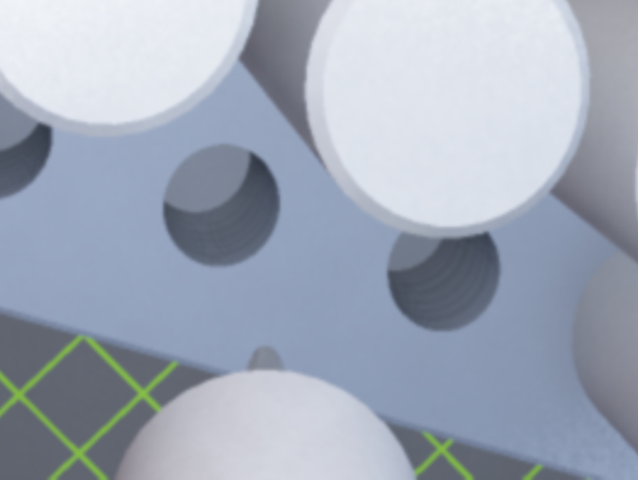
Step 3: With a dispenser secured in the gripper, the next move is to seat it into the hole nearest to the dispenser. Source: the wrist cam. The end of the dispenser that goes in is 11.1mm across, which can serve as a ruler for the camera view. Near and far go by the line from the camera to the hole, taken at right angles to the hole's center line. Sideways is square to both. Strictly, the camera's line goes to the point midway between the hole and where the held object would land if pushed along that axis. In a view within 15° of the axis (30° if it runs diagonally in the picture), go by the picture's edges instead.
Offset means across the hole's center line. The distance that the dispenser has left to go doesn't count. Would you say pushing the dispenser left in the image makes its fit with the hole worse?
Yes
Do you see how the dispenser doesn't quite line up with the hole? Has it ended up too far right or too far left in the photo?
It's ended up too far left.
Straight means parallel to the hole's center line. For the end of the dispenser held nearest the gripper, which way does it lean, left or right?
left
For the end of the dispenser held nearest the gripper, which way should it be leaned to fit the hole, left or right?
right
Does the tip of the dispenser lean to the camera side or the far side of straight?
It leans to the camera side, by 2.3°.
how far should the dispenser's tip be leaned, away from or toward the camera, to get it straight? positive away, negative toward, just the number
+2.3°
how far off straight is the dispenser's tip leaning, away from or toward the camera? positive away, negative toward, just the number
-2.3°
